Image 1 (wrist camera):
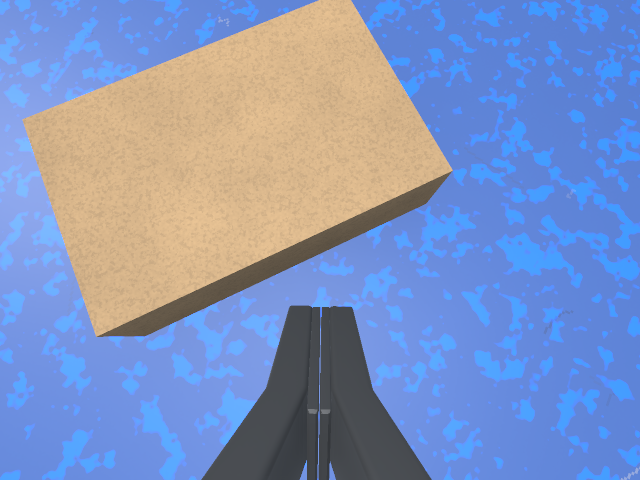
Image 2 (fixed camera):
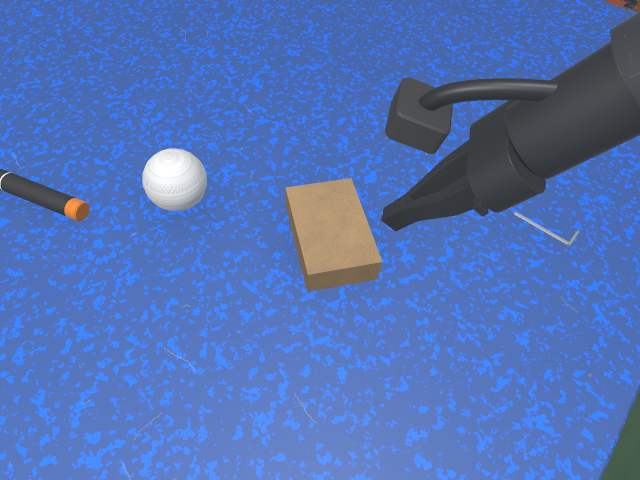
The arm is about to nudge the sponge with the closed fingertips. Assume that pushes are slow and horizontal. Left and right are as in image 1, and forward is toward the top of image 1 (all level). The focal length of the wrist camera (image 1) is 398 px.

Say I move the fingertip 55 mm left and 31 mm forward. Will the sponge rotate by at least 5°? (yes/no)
yes
